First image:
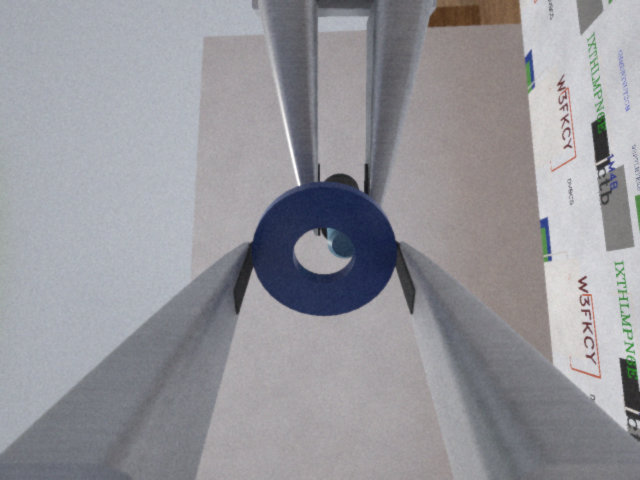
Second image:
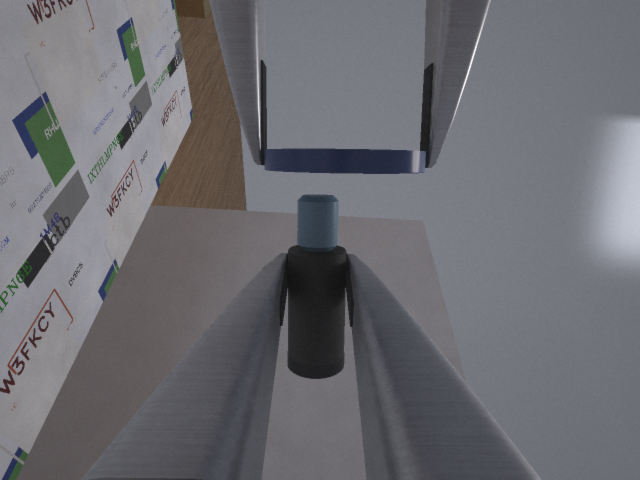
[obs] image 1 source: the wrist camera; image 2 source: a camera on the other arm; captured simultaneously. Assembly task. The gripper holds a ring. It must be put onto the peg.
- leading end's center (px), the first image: (324,248)
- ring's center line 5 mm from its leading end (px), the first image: (324,253)
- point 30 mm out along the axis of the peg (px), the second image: (319,117)

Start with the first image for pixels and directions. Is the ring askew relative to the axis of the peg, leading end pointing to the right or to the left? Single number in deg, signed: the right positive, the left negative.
0
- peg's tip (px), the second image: (318,195)

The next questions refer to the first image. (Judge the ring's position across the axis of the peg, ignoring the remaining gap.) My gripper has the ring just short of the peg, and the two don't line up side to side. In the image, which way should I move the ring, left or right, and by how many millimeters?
Right, 9 mm
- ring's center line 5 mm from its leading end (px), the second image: (344,157)
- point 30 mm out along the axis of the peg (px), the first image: (349,280)
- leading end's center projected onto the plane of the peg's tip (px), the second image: (343,196)
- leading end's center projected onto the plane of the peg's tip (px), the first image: (324,238)

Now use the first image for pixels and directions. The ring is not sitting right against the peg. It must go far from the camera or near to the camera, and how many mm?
Far from the camera, by 4 mm.

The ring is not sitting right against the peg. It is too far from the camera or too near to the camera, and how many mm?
Too near to the camera, by 4 mm.
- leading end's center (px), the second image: (343,170)
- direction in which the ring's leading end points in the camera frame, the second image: [-0.01, 0.99, 0.17]
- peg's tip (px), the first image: (345,245)

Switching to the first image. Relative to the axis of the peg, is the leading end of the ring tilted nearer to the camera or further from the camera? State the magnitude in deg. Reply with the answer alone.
further, 1°

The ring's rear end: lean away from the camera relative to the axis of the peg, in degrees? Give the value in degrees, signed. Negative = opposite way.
-1

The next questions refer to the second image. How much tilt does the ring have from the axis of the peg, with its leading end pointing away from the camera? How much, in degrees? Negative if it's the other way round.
1

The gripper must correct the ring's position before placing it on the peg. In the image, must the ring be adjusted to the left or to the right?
To the left

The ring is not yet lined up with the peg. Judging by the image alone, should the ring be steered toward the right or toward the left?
Toward the left
